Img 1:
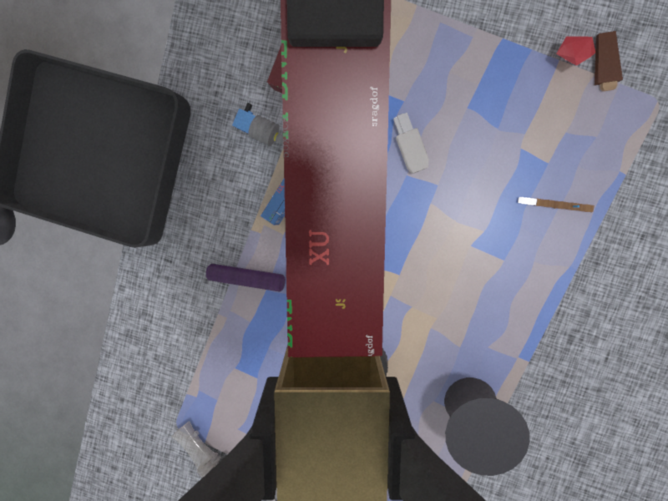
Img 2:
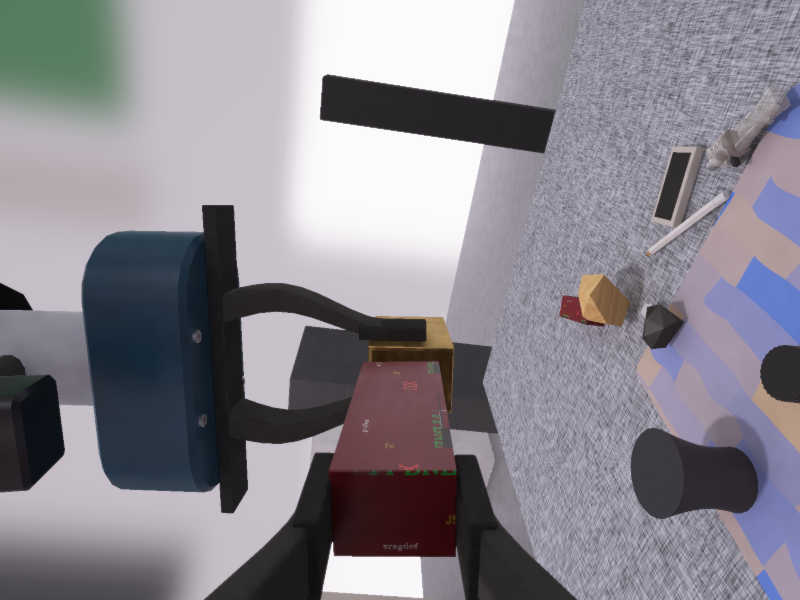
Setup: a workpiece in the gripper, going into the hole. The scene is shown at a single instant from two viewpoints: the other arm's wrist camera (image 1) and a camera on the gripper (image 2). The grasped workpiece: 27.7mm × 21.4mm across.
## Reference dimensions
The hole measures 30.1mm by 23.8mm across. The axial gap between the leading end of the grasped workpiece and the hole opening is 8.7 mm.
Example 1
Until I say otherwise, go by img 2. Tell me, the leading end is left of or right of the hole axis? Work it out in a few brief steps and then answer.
Leading end at (401, 388), hole at (410, 380)
Gap along the axis ≈ 8.7 mm
Pushed straight in, it lands at (401, 380)
Its miss has a component of 8.8 px left
Scale that way ≈ 2.57 px/mm
Offset = 8.8 / 2.57 = 3.4 mm
=> Left
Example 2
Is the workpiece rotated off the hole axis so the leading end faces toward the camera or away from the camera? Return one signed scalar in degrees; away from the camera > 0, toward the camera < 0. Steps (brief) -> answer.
Leading end at (401, 388)
50 mm back along its center line: (397, 455)
If it were straight, that would be at (400, 455)
The difference has a component of 0.0 px toward the camera
At about 3.37 px/mm, that's 0.0 / 3.37 = 0.0 mm
Its tail end leans asin(0.0 / 50) = 0° that way
=> 0
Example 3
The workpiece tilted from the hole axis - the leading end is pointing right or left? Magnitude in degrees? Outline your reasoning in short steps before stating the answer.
Leading end at (401, 388)
50 mm back along its center line: (397, 455)
If it were straight, that would be at (400, 455)
The difference has a component of 3.5 px left
At about 3.65 px/mm, that's 3.5 / 3.65 = 1.0 mm
Its tail end leans asin(1.0 / 50) = 1° that way, so its leading end points right
=> 1° right
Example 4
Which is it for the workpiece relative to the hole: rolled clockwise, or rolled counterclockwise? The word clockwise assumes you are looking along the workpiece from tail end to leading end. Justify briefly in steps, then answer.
Across its leading end, its midline runs from (364, 389) to (438, 388)
Matched to the hole, that would run from (364, 388) to (438, 389)
So it's rolled about 2° counterclockwise
=> Counterclockwise
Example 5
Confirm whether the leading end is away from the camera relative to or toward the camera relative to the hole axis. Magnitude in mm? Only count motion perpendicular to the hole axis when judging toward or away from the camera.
0.2 mm away
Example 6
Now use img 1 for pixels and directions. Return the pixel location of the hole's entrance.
(332, 360)
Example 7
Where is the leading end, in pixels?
(333, 334)
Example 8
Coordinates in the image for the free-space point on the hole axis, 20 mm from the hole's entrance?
(332, 288)
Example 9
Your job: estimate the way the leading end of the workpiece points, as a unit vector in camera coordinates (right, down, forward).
[0.00, 0.98, 0.19]
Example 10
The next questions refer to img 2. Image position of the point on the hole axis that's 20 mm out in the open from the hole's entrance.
(411, 400)
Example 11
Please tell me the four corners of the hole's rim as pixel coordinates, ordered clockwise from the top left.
(371, 350), (450, 351), (447, 409), (371, 408)
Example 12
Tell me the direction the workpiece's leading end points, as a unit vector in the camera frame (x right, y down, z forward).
[0.03, -0.20, 0.98]
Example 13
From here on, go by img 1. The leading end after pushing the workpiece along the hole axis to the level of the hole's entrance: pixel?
(333, 366)
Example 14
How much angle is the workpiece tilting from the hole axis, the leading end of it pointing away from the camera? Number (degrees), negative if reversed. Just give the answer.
1
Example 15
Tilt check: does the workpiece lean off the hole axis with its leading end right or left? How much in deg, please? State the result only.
0°
